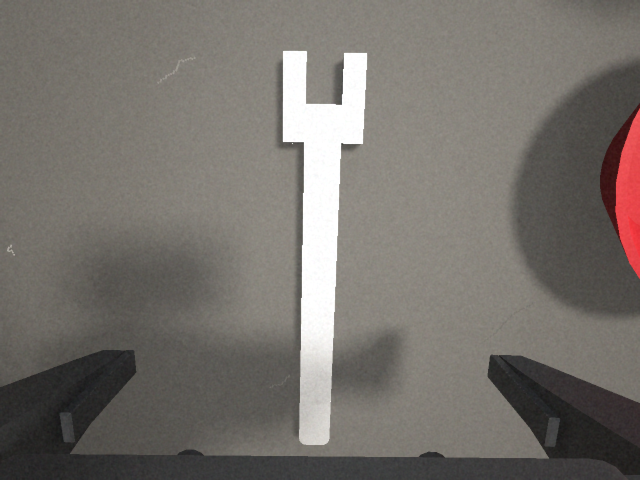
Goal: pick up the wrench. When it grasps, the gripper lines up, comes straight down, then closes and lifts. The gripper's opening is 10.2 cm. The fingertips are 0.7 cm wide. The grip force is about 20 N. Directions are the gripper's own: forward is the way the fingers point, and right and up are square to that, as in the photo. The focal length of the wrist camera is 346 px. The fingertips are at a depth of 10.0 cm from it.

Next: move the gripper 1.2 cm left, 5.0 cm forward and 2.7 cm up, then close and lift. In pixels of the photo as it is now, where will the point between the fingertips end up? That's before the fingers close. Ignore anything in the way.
(285, 238)

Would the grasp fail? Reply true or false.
false
